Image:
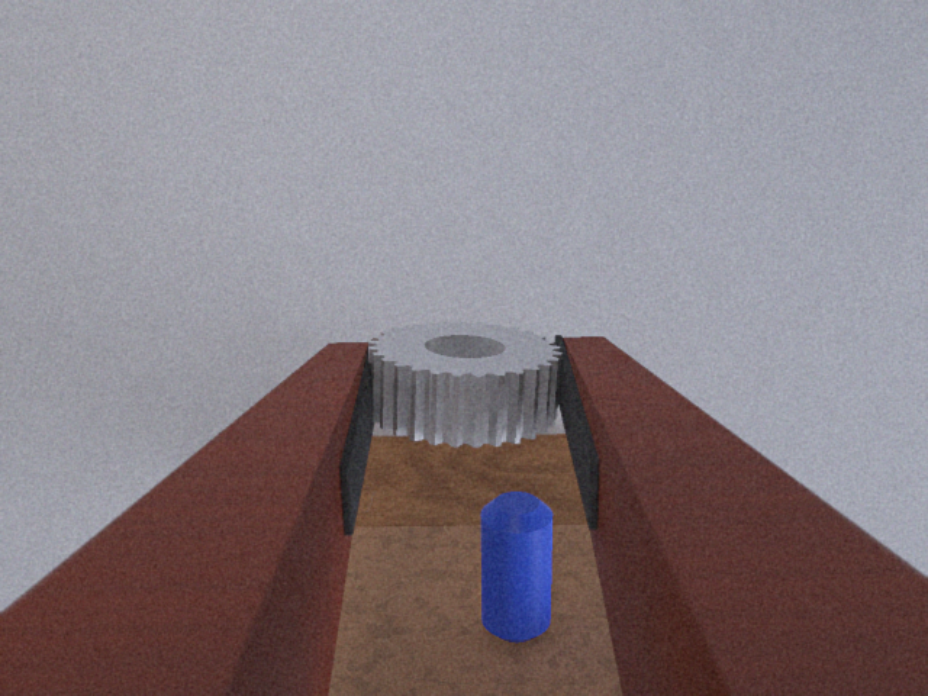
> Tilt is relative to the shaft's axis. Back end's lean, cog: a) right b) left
a

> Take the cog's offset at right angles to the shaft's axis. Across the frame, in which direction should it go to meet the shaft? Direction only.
right

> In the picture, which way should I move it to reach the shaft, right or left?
right

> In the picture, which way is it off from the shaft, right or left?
left

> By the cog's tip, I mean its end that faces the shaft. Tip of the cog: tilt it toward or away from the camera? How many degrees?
Away, 4°

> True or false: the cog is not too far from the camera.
True
